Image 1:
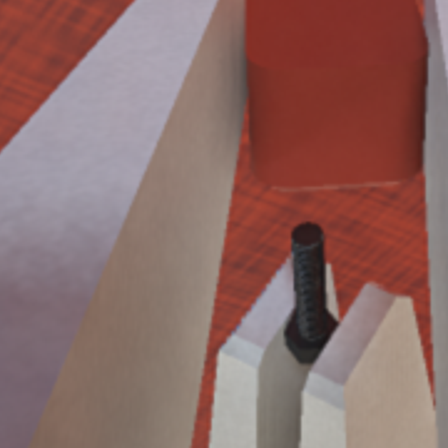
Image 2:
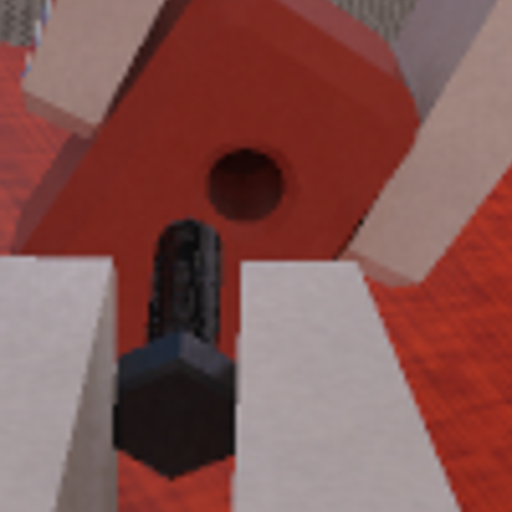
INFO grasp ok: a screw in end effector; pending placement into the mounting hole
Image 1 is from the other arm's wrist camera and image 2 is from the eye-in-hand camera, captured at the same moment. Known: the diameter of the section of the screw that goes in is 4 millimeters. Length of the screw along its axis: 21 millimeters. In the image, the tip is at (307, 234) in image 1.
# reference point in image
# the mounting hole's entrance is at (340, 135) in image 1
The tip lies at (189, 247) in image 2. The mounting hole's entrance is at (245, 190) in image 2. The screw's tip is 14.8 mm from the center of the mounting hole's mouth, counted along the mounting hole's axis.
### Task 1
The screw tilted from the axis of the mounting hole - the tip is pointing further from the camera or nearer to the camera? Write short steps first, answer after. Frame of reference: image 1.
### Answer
Tip at (307, 234)
20 mm back along its center line: (313, 341)
If it were straight, that would be at (309, 358)
The difference has a component of 15.8 px further from the camera
At about 6.22 px/mm, that's 15.8 / 6.22 = 2.5 mm
Its tail end leans asin(2.5 / 20) = 7° that way, so its tip points nearer to the camera
=> nearer

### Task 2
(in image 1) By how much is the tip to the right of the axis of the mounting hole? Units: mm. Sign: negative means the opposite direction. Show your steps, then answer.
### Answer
Tip at (307, 234), mounting hole at (340, 135)
Gap along the axis ≈ 14.8 mm
Pushed straight in, it lands at (305, 130)
Its miss has a component of 34.5 px to the left
Scale that way ≈ 9.1 px/mm
Offset = 34.5 / 9.1 = 3.8 mm
=> -3.8
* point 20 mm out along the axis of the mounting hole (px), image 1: (340, 273)
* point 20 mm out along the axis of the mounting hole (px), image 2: (258, 293)
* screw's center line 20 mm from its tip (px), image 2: (175, 418)
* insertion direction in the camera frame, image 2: [-0.04, -0.32, 0.95]
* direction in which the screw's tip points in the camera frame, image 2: [0.01, -0.43, 0.90]
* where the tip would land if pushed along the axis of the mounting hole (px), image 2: (187, 175)
